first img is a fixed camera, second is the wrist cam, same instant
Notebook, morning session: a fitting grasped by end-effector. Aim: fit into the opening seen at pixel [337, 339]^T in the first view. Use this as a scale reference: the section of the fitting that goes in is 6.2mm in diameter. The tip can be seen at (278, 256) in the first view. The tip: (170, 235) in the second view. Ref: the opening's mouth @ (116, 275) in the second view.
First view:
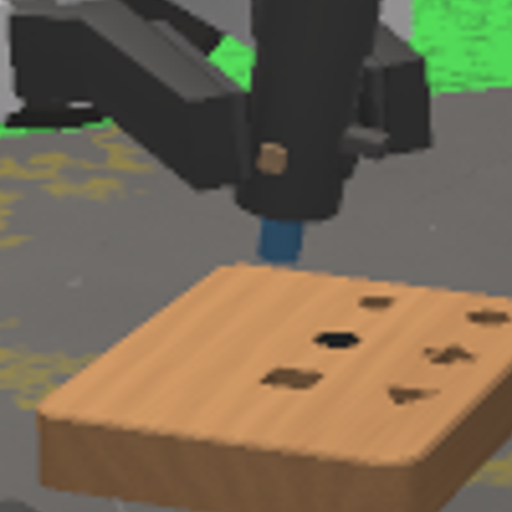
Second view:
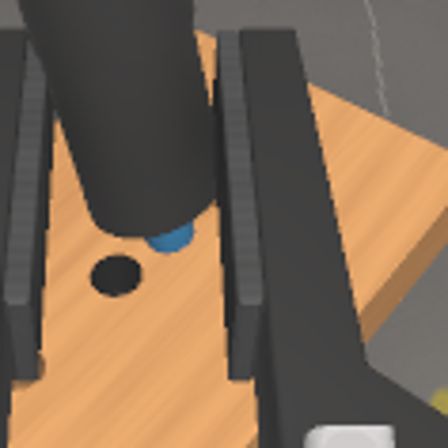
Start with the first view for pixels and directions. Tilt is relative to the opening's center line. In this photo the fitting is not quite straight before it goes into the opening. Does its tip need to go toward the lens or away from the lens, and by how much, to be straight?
Toward the lens, 3°

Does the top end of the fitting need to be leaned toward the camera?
No

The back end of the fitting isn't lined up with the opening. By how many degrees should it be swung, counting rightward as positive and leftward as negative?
-8°

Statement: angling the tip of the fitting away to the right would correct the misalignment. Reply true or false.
true

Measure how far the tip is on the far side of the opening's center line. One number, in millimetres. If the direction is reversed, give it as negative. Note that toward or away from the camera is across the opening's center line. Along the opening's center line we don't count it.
0.7

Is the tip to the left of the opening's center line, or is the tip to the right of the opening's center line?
left

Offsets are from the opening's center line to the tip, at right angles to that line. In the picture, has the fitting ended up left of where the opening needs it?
Yes
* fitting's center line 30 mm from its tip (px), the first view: (309, 56)
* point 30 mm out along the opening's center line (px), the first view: (341, 137)
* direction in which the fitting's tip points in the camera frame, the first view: [-0.16, 0.90, 0.41]
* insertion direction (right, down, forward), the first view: [-0.02, 0.93, 0.36]
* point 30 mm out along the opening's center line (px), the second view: (86, 116)
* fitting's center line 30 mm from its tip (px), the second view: (116, 39)
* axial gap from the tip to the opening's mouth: 12.1 mm
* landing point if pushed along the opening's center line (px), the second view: (177, 293)
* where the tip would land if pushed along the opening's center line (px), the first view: (276, 337)

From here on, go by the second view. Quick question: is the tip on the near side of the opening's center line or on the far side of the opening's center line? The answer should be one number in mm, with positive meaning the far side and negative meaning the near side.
-4.5
